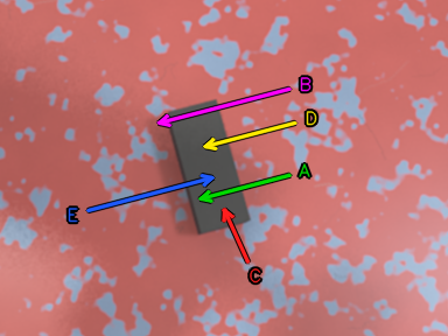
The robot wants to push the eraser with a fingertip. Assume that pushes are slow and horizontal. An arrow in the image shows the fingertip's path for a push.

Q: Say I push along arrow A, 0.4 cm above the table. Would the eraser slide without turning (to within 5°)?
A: No

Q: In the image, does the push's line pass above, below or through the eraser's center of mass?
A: Below it

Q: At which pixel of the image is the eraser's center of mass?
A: [207, 168]

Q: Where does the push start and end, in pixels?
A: From [289, 175] to [201, 198]
